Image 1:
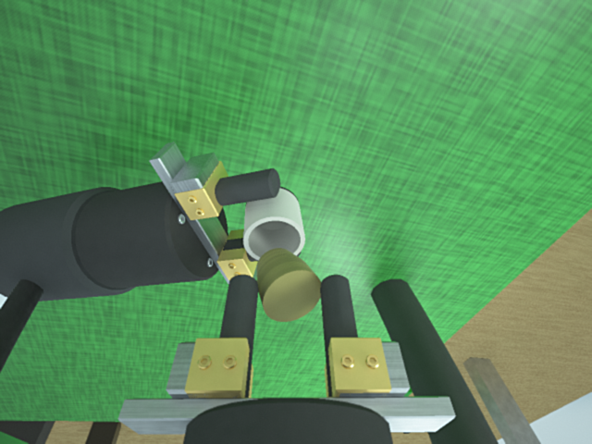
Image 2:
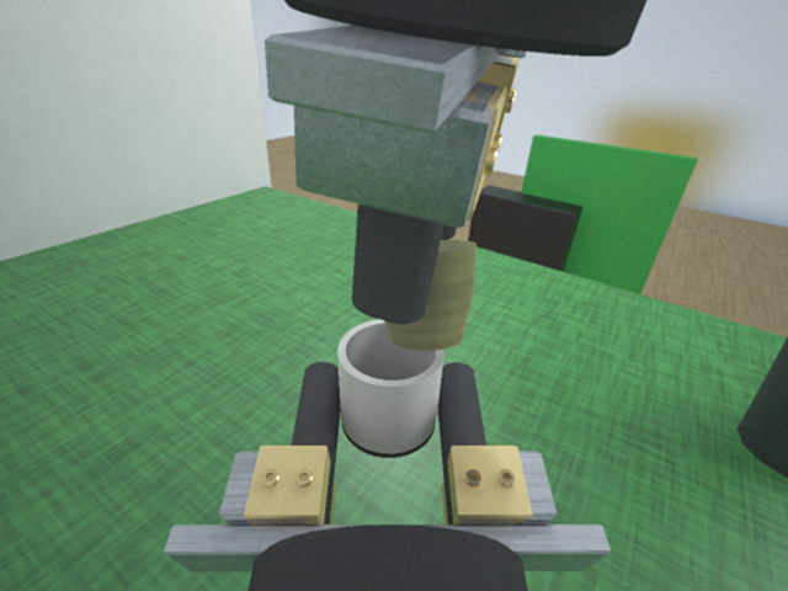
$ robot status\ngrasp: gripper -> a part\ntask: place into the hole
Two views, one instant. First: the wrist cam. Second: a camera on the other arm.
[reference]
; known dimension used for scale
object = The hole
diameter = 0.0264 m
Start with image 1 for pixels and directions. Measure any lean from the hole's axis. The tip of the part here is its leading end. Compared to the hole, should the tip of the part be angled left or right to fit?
Right.

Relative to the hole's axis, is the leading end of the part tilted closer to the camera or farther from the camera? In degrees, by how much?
10° farther

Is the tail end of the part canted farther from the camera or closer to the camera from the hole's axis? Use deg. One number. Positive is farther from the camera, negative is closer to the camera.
-10

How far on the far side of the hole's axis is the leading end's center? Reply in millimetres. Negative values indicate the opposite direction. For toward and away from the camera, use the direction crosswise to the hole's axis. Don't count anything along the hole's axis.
10.1

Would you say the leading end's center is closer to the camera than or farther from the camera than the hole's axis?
farther
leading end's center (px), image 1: (275, 264)
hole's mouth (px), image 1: (274, 241)
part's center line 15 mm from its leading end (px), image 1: (285, 282)
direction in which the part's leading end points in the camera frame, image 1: [-0.36, -0.43, 0.83]
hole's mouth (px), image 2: (390, 349)
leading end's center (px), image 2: (426, 338)
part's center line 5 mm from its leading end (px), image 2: (425, 320)
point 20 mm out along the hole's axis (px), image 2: (392, 289)
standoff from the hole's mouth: 6.5 mm
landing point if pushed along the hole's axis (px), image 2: (424, 356)
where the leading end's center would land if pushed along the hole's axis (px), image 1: (275, 256)
